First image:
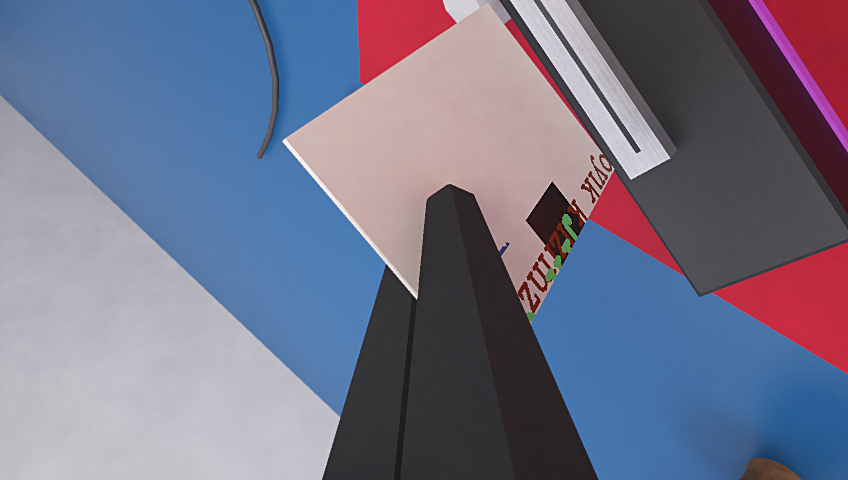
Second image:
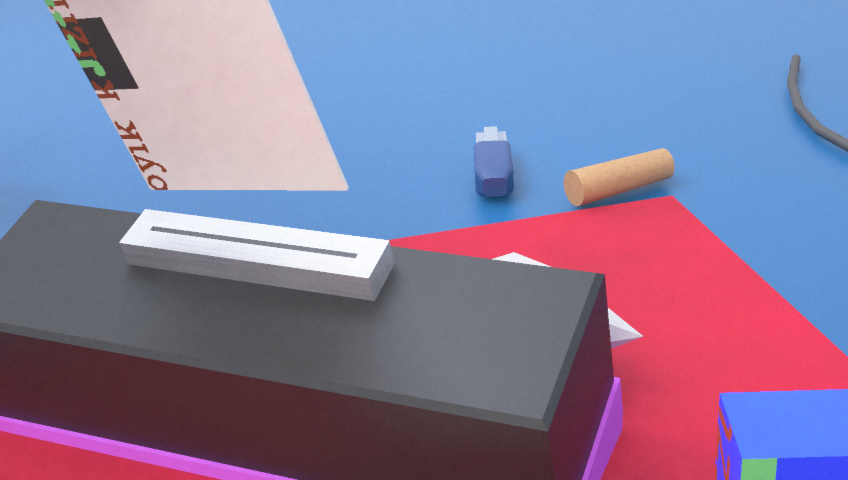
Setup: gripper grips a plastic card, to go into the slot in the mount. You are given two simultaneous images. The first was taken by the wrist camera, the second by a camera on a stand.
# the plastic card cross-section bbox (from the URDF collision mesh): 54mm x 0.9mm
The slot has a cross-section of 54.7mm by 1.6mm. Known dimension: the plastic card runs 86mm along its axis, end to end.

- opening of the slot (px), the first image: (582,67)
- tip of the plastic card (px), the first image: (551,88)
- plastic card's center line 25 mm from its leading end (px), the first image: (518,125)
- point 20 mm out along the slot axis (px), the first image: (552,86)
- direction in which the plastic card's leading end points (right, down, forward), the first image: [0.44, -0.51, 0.74]
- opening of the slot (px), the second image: (250,241)
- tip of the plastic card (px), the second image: (245,189)
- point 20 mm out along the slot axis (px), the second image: (227,174)
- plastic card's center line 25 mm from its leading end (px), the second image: (201,101)
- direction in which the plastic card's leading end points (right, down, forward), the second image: [0.29, 0.73, 0.61]
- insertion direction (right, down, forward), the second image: [0.16, 0.74, 0.65]
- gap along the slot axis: 12.0 mm
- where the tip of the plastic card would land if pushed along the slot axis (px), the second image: (258,228)
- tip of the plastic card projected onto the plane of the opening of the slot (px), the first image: (568,77)
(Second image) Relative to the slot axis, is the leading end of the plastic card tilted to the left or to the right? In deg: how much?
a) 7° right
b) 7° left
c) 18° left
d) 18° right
a
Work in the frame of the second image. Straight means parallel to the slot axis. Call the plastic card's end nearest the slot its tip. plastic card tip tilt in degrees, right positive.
7
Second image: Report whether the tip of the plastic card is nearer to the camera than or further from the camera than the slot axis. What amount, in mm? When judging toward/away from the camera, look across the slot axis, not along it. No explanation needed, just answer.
further, 3.6 mm
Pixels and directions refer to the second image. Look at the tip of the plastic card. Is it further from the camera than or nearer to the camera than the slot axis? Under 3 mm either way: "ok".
further
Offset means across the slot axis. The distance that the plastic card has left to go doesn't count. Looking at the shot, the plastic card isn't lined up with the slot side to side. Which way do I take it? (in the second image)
Left
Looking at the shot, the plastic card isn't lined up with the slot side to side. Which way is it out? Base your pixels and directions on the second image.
Right
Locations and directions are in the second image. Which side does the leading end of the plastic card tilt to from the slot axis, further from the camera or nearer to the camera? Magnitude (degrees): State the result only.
nearer, 4°
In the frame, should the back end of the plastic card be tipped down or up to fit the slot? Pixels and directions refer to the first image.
up
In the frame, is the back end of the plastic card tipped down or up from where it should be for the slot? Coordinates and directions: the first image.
down
